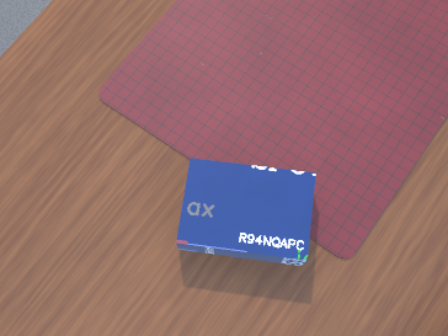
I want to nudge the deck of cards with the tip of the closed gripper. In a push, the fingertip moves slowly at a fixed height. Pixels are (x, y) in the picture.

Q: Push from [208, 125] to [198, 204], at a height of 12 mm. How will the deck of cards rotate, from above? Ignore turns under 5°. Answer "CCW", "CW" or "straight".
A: CCW
